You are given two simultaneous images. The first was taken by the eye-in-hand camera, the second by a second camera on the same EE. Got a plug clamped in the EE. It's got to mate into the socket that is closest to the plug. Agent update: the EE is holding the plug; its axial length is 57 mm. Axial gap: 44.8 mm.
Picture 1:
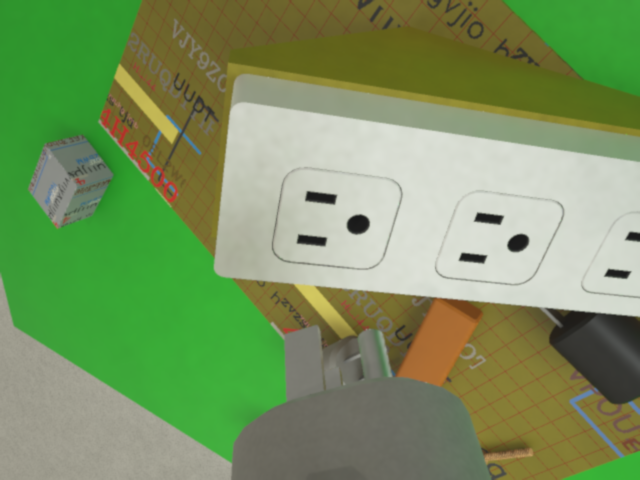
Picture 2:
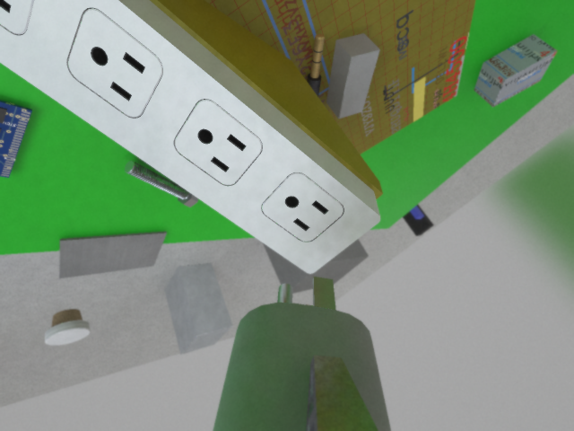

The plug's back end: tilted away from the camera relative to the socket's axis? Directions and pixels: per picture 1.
yes
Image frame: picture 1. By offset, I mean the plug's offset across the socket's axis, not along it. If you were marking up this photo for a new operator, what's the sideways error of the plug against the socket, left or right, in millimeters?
Left, 4.3 mm
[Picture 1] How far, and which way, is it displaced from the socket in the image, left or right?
4.3 mm left
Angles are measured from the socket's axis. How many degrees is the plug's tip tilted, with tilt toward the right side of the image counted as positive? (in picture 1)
1.6°
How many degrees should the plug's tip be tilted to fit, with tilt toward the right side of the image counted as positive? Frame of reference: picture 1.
-1.6°
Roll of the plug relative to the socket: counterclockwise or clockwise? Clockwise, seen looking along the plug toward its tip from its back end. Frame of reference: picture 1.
counterclockwise
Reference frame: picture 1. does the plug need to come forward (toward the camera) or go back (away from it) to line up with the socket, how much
back, 1.5 mm
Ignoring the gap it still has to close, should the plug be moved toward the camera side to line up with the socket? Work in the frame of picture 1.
No
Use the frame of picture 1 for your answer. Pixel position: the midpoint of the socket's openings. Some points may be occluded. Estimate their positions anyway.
(336, 222)
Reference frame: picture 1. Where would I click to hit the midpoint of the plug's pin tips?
(339, 344)
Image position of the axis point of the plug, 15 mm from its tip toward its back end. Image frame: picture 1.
(349, 414)
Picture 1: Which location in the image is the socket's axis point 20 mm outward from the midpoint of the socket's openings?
(346, 268)
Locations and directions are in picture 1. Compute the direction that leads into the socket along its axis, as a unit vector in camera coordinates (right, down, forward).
[-0.09, -0.54, 0.84]
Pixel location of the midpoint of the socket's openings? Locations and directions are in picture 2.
(302, 209)
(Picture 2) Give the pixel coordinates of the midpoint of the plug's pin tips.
(303, 290)
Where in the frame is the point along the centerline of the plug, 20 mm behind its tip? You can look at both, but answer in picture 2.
(302, 341)
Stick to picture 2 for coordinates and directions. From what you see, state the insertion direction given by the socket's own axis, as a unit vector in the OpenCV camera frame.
[0.11, -0.56, 0.82]
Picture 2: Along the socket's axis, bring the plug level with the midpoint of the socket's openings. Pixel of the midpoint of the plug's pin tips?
(309, 215)
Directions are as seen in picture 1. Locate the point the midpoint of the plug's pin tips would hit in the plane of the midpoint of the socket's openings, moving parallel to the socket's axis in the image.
(318, 220)
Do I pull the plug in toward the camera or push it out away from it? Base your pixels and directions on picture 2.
Pull it in toward the camera, 2.6 mm.
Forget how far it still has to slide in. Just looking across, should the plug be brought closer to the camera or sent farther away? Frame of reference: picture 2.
closer
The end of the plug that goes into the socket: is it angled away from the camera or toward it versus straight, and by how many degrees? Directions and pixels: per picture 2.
Away from the camera, 4.1°
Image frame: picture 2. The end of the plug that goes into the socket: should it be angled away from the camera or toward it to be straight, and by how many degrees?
Toward the camera, 4.1°
